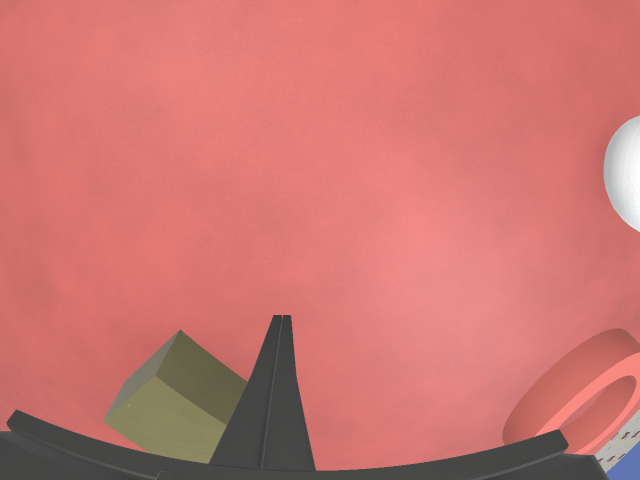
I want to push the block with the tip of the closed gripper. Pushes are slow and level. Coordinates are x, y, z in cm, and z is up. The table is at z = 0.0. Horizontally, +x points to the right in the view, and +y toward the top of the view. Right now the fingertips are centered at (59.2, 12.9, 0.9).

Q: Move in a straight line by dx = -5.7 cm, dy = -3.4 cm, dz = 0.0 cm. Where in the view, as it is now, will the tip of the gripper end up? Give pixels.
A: (158, 388)

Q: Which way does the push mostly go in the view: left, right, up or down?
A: left

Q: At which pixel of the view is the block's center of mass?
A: (186, 414)

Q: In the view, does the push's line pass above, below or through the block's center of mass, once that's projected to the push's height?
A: Above it

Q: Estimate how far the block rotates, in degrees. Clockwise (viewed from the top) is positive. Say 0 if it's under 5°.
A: -36

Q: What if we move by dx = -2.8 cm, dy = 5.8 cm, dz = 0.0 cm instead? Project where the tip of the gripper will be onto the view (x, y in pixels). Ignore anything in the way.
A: (180, 159)

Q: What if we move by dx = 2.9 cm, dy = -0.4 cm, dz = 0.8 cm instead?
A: (370, 355)

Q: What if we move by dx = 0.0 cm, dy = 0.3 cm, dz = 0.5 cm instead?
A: (281, 333)

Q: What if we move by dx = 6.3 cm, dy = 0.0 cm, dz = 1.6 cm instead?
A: (477, 353)
